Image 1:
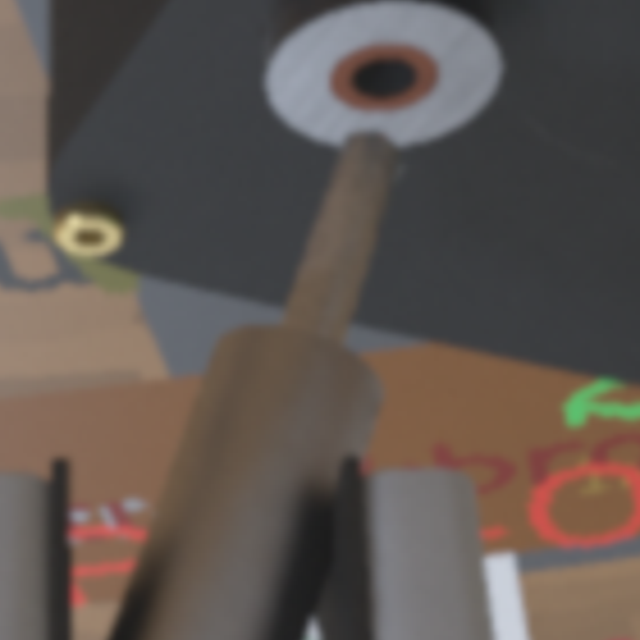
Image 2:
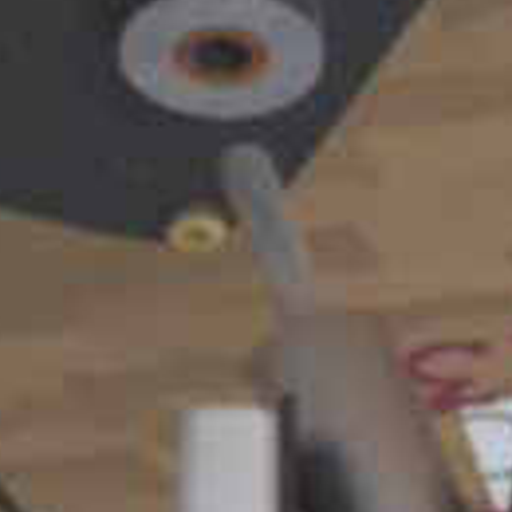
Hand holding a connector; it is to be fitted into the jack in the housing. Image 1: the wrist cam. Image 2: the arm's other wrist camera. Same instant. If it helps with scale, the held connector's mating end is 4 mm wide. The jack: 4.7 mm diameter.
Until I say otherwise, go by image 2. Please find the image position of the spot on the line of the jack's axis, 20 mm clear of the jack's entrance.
(213, 275)

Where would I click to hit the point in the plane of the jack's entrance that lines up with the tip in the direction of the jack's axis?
(242, 78)

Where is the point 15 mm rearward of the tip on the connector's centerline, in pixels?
(304, 316)

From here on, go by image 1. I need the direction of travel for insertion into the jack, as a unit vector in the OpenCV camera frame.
[0.00, -0.74, 0.67]

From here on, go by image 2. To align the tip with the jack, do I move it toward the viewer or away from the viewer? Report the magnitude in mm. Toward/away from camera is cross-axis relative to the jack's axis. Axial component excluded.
3 mm toward

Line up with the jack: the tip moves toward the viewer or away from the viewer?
toward

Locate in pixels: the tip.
(240, 157)

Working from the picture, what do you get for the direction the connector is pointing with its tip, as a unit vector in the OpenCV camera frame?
[-0.33, -0.69, 0.64]

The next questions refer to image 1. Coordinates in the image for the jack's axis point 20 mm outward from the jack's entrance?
(410, 330)

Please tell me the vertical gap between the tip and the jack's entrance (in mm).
8

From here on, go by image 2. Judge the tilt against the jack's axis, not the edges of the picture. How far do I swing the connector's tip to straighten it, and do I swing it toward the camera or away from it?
2°, toward the camera

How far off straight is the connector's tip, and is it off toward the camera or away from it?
2°, away from the camera

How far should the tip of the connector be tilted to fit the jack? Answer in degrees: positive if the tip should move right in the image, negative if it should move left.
+19°

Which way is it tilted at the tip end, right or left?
left

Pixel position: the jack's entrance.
(221, 56)

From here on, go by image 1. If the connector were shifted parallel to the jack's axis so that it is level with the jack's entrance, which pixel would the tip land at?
(365, 51)

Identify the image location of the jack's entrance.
(384, 77)

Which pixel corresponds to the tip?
(374, 143)

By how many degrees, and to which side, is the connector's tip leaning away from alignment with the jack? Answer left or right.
19 degrees, right

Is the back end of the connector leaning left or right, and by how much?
Left, 19°
